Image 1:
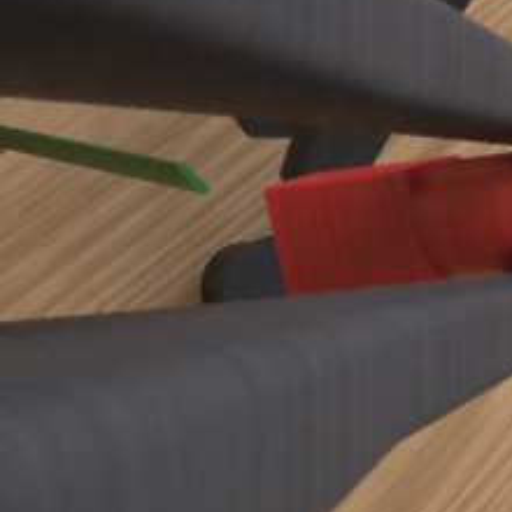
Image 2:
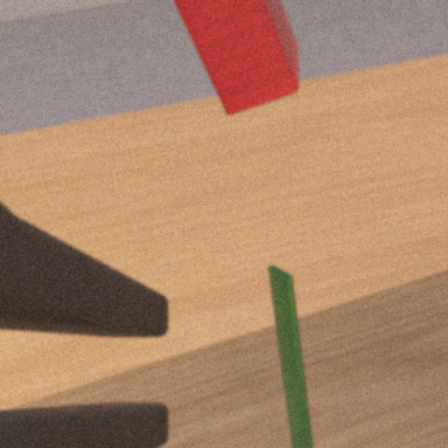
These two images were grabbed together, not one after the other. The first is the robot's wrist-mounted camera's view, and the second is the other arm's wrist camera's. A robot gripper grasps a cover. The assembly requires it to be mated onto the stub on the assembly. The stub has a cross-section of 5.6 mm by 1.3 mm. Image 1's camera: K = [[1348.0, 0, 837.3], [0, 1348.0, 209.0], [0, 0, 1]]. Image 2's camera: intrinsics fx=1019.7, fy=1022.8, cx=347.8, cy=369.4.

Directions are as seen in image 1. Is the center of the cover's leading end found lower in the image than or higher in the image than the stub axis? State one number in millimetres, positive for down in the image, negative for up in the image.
4.0

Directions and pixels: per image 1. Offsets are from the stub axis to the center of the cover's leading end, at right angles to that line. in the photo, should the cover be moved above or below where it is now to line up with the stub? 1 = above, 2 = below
1

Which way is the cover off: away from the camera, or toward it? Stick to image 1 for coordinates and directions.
away

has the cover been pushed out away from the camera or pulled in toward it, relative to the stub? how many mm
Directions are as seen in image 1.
pushed out away from the camera, 1.0 mm

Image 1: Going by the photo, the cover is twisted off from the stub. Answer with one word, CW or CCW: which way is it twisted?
CW

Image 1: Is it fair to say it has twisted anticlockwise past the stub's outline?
No

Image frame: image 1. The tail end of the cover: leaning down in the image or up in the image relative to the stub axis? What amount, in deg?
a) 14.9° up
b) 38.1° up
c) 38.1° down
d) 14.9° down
a

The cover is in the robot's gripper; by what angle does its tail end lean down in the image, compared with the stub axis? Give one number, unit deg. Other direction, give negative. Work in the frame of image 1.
-14.9

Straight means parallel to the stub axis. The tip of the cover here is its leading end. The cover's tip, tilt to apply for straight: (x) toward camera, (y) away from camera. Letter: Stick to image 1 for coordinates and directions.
y
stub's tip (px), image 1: [193, 178]
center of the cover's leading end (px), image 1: [304, 236]
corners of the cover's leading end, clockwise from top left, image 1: [260, 187], [320, 172], [345, 282], [287, 303]
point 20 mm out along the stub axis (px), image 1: [278, 197]
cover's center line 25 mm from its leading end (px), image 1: [467, 218]
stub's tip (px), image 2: [279, 271]
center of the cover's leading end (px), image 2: [264, 80]
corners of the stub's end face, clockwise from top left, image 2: [265, 267], [273, 264], [294, 276], [286, 279]
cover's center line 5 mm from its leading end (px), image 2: [249, 45]
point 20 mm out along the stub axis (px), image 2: [262, 135]
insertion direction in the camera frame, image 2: [0.08, 0.85, 0.53]
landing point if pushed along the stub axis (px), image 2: [286, 259]
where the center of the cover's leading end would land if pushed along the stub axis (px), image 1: [192, 209]
